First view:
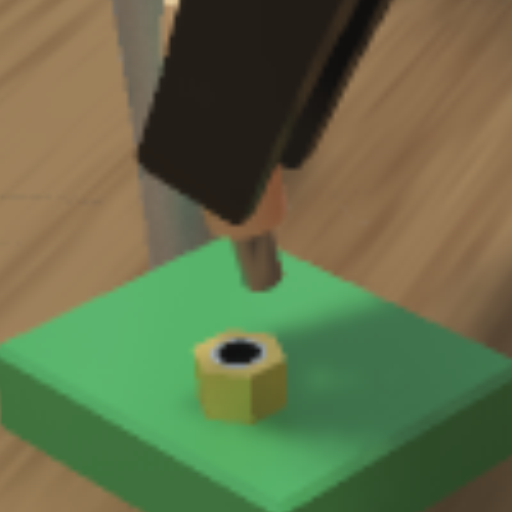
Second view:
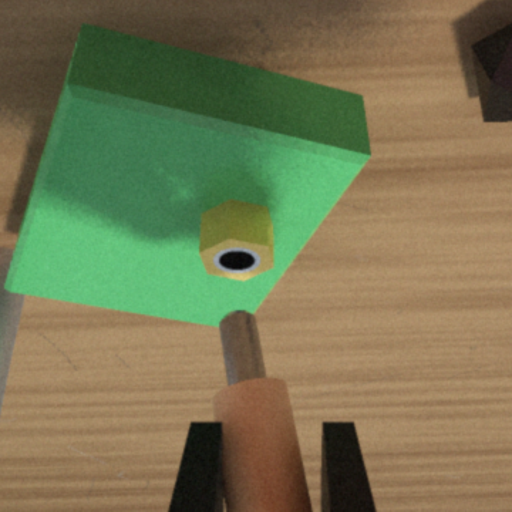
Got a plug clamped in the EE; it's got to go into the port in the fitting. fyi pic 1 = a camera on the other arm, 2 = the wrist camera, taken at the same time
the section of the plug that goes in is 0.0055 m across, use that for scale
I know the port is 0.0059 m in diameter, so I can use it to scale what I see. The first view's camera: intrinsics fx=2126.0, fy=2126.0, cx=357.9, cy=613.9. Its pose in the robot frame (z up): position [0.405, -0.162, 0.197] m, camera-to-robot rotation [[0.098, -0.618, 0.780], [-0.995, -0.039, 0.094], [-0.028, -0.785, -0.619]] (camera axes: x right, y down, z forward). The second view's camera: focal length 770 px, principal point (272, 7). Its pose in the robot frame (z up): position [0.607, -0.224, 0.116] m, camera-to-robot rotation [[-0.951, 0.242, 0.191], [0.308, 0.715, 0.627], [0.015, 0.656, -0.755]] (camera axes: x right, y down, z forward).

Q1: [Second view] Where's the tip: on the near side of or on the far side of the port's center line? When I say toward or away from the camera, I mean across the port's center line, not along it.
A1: Near side

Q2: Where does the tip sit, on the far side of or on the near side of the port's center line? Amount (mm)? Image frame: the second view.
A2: 4.5 mm to the near side
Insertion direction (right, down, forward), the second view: [-0.02, -0.66, 0.75]
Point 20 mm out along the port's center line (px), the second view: (234, 387)
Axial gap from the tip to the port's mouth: 11.7 mm
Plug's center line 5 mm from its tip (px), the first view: (256, 251)
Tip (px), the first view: (263, 282)
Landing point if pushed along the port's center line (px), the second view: (237, 244)
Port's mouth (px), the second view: (237, 260)
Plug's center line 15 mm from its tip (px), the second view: (254, 425)
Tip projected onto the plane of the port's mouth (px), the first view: (268, 360)

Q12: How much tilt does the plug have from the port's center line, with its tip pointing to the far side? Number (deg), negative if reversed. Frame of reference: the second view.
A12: -4

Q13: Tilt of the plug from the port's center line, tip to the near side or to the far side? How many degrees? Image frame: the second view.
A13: 4 degrees to the near side
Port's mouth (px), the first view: (238, 353)
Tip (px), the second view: (236, 315)
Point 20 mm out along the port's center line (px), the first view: (229, 218)

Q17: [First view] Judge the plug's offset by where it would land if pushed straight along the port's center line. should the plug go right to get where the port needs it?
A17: no

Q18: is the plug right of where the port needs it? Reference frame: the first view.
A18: yes
